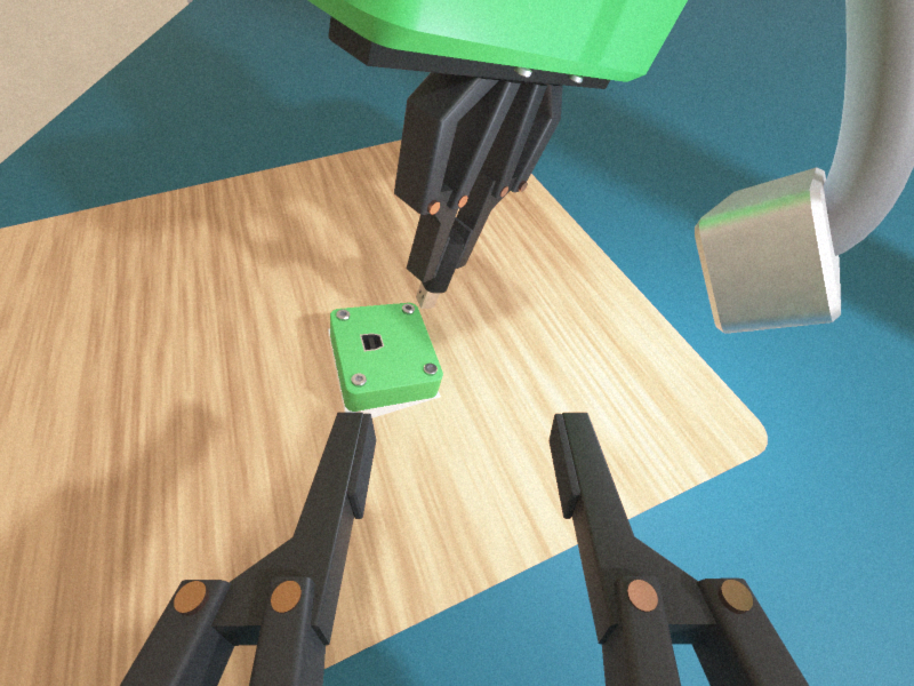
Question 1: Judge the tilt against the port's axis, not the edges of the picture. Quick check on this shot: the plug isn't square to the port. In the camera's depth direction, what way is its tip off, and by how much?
Toward the camera, 4°

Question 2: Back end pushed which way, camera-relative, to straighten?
Toward the camera.

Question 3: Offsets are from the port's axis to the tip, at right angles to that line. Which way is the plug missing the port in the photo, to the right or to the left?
It's missing it to the right.

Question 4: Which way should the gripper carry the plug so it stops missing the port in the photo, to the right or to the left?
It should carry it to the left.

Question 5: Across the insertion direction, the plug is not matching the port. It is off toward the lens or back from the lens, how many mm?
Back from the lens, 24.7 mm.

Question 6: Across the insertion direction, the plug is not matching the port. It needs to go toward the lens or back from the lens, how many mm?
Toward the lens, 24.7 mm.

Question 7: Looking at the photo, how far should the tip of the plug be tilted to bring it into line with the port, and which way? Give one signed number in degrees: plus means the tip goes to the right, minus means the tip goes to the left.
7°
